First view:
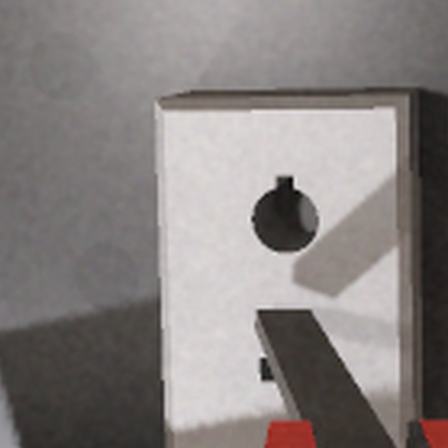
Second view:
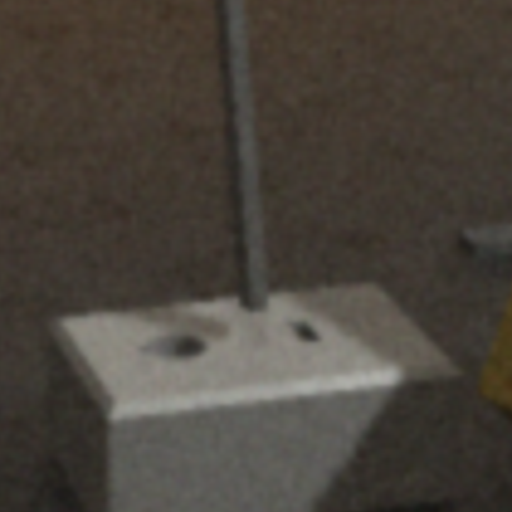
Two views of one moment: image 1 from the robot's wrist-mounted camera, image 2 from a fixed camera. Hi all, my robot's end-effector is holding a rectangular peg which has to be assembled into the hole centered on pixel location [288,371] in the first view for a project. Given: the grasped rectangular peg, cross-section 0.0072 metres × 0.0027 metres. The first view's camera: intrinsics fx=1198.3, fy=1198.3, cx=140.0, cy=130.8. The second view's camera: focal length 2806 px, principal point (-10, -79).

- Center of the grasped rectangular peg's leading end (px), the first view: (283, 320)
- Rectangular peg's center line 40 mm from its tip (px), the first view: (331, 416)
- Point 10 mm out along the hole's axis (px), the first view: (275, 392)
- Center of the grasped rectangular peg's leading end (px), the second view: (254, 308)
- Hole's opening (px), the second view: (303, 331)
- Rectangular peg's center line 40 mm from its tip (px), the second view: (232, 51)
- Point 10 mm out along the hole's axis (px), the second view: (304, 272)
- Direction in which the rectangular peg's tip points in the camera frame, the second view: [0.08, 1.00, 0.01]
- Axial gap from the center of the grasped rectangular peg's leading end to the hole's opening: 0.005 m
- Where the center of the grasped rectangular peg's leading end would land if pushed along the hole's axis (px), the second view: (253, 336)
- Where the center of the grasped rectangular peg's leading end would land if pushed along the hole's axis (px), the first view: (288, 311)
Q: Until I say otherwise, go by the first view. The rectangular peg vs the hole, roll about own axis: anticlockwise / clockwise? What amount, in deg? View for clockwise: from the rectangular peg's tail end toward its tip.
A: Clockwise, 2°
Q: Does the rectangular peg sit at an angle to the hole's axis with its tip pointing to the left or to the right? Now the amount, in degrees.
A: Left, 16°
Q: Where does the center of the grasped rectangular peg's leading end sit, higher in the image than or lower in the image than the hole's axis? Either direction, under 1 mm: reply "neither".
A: Higher
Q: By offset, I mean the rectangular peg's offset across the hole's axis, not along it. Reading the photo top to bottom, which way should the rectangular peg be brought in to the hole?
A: Toward the bottom
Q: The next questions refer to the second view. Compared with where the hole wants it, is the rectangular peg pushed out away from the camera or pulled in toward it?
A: Pulled in
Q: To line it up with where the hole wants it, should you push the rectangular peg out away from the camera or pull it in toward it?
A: Push out
